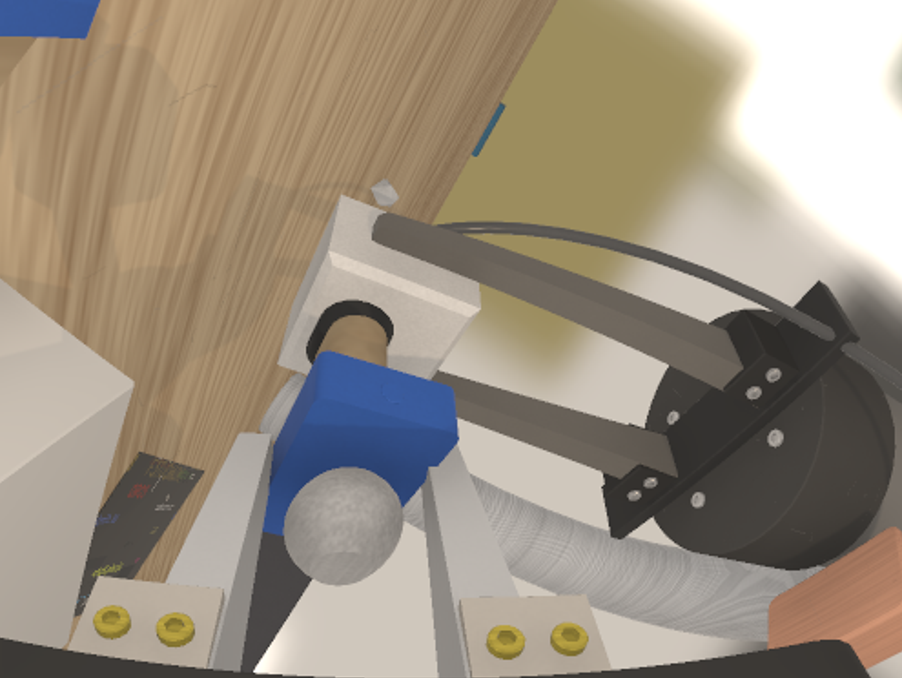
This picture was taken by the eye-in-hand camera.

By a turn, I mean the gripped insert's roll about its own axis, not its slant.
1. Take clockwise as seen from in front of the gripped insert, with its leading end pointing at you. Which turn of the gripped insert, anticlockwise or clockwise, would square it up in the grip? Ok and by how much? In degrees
19.5° clockwise
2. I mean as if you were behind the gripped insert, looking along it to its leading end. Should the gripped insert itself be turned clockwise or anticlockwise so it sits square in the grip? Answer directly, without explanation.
Anticlockwise
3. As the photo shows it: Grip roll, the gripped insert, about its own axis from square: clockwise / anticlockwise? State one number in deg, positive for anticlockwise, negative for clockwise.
-19.5
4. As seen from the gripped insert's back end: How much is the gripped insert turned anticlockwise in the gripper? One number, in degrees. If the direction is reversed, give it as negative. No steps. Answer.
-19.5
